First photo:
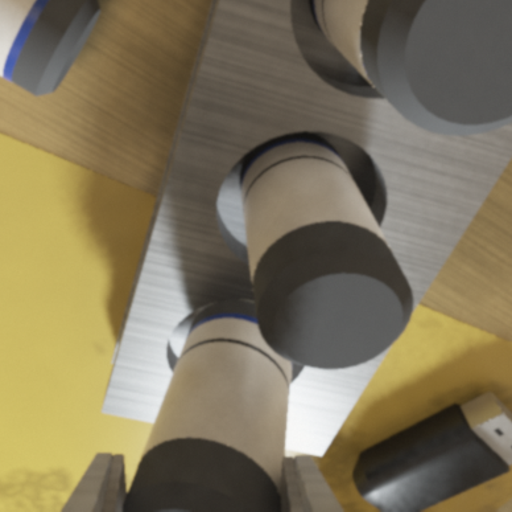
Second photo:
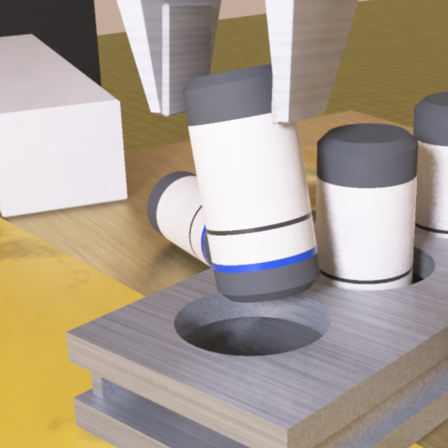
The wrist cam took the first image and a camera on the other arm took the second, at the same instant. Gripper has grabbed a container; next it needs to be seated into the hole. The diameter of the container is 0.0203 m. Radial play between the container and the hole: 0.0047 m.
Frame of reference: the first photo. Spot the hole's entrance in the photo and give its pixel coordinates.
(237, 354)

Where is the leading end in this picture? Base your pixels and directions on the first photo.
(241, 338)

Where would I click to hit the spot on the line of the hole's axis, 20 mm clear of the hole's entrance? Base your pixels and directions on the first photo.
(243, 441)

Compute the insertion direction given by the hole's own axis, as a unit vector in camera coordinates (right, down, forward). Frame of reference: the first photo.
[0.01, -0.48, 0.88]

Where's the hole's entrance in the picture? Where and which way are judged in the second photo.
(251, 319)

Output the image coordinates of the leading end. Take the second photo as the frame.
(270, 291)

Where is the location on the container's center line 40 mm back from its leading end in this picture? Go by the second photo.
(236, 84)

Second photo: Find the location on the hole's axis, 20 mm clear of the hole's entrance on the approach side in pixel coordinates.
(249, 220)

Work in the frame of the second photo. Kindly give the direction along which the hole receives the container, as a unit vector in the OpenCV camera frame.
[0.05, 0.91, 0.40]

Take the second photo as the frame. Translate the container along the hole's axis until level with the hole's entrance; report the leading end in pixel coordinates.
(270, 304)

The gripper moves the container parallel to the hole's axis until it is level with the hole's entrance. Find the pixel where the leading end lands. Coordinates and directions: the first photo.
(240, 327)

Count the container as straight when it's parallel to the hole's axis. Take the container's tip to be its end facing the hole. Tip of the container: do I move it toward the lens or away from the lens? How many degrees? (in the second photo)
Away from the lens, 11.0°

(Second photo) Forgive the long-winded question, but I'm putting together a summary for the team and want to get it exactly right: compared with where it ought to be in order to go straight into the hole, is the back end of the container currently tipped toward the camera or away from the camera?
Away

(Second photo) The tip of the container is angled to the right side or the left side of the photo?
It is angled to the right side.

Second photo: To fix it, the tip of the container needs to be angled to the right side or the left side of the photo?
It needs to be angled to the left side.

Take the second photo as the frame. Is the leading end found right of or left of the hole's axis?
Right

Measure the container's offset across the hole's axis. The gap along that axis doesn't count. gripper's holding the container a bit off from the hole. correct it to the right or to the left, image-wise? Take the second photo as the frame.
to the left

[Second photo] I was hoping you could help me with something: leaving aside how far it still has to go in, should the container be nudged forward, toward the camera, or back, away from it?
forward

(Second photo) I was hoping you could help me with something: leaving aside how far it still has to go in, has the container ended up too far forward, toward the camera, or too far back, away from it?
back

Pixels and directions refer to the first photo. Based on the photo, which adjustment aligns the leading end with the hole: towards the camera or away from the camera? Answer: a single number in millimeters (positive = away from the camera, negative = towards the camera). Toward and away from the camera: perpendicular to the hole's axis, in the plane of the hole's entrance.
+8

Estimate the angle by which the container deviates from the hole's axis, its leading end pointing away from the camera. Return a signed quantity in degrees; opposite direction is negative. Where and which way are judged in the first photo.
+7.6

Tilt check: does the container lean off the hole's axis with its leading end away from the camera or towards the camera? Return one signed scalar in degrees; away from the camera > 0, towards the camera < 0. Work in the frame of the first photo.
+7.6
